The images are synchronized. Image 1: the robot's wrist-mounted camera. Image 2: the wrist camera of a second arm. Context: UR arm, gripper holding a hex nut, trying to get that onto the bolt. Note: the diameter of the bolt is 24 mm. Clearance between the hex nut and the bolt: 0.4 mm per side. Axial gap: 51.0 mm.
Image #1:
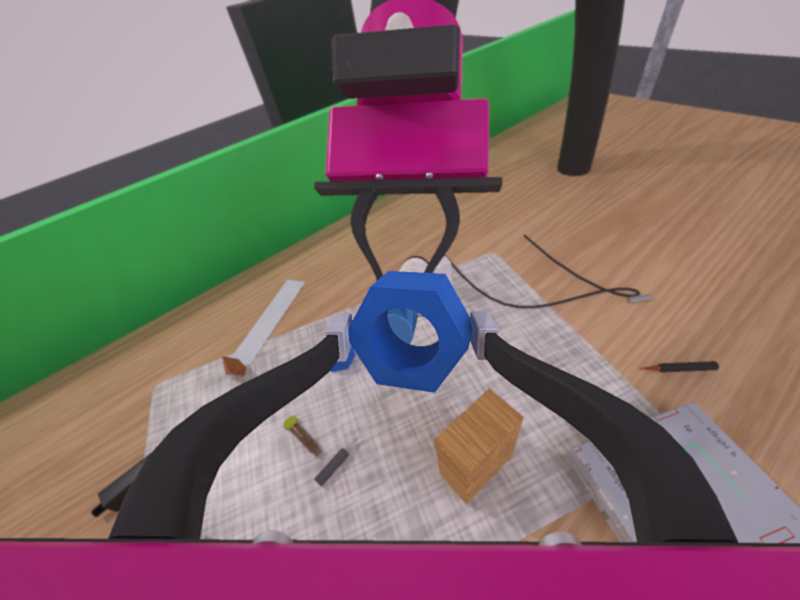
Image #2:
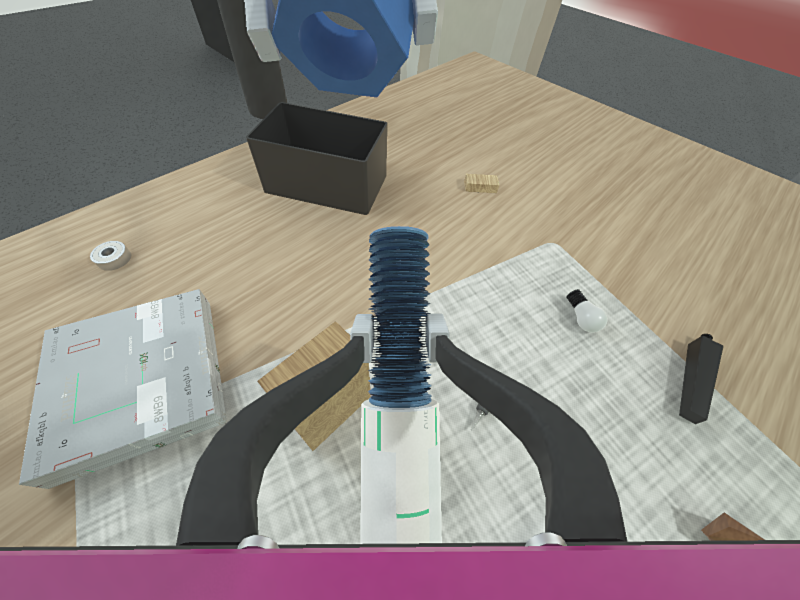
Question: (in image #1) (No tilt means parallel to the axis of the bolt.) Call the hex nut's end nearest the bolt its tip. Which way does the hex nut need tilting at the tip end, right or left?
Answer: Left
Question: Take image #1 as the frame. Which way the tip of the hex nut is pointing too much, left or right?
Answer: It points too much to the right.
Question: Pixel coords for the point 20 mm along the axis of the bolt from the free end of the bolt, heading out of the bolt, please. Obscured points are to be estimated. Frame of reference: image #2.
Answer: (398, 186)
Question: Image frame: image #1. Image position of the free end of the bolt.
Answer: (393, 333)
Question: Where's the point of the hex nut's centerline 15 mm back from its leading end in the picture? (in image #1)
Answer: (407, 334)
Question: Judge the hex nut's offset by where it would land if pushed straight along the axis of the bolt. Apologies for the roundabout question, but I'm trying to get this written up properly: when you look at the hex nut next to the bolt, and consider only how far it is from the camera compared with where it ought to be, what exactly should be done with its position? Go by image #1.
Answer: Move it farther from the camera
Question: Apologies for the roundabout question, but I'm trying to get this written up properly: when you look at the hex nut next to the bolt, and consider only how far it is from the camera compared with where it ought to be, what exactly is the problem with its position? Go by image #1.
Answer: It's too close to the camera
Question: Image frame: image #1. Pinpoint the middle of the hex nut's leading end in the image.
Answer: (417, 318)
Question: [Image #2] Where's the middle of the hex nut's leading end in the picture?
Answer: (338, 49)
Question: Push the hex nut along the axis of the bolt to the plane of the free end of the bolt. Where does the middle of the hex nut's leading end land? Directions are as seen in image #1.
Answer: (425, 282)
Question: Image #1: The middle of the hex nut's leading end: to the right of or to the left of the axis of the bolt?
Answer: right
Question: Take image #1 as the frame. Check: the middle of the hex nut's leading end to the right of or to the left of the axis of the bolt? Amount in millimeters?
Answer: 8.7 mm right
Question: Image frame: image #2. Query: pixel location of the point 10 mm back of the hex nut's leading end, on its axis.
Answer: (343, 22)
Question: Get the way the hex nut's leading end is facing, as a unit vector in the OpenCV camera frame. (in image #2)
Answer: [-0.14, 0.98, -0.14]
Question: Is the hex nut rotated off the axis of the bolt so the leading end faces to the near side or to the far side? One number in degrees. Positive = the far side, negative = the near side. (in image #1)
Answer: -4
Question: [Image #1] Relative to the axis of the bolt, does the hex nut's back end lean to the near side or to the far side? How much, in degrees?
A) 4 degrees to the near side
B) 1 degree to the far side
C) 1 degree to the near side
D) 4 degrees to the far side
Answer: D
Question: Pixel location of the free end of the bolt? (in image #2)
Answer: (398, 235)
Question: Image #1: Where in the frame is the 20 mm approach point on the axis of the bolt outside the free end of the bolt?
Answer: (387, 349)
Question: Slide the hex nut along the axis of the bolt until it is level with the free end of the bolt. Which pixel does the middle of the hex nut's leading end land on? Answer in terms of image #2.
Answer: (336, 204)
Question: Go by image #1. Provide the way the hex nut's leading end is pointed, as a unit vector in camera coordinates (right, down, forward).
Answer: [0.28, -0.34, 0.90]
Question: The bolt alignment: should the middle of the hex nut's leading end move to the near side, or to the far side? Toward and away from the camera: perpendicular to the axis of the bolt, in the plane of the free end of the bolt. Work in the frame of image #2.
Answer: far side
